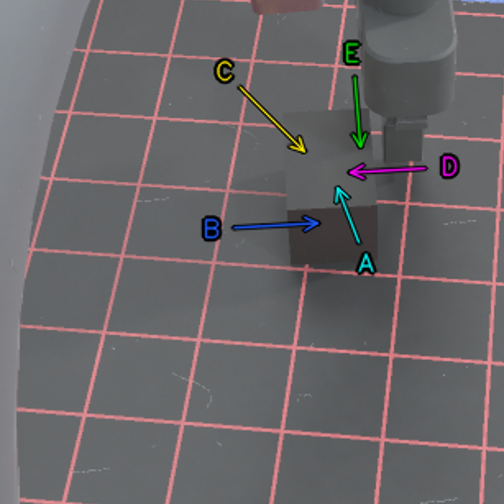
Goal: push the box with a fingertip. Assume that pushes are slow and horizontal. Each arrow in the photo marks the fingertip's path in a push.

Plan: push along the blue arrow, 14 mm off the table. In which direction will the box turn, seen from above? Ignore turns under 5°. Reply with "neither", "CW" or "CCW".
CCW
